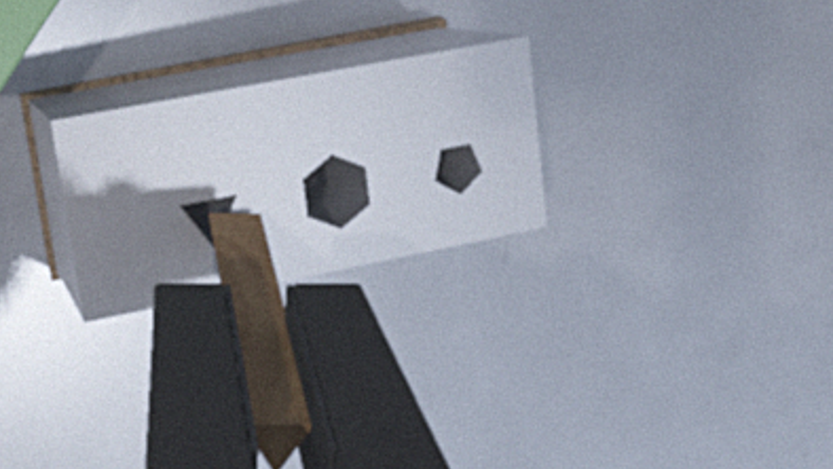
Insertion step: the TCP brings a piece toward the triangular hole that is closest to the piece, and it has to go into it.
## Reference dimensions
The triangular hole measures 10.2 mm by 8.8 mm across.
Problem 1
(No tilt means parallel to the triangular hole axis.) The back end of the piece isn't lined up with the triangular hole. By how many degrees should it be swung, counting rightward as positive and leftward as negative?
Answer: +11°
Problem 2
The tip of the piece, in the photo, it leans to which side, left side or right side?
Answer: right
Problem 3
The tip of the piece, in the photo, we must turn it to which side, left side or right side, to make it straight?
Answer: left
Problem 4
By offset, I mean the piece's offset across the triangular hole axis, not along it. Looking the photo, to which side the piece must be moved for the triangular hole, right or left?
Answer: Left
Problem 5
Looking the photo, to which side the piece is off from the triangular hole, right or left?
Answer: Right
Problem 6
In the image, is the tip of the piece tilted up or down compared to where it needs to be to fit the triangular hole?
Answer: up
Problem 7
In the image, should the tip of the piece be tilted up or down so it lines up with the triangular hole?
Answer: down
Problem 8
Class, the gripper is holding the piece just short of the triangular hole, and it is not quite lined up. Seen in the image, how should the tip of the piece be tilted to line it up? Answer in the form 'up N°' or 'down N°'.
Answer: down 13°
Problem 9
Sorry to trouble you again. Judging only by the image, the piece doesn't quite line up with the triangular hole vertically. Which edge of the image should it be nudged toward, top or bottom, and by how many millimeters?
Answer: Top, 2 mm
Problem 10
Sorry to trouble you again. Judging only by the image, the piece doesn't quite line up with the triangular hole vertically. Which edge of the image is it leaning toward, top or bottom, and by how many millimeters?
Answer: Bottom, 2 mm
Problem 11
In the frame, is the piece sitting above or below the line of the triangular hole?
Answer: Below
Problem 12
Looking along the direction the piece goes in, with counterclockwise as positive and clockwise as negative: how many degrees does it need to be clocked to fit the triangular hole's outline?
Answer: 8°
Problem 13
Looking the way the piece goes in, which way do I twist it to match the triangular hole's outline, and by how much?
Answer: Counterclockwise, 8°
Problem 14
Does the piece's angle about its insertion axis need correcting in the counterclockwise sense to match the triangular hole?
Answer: Yes.
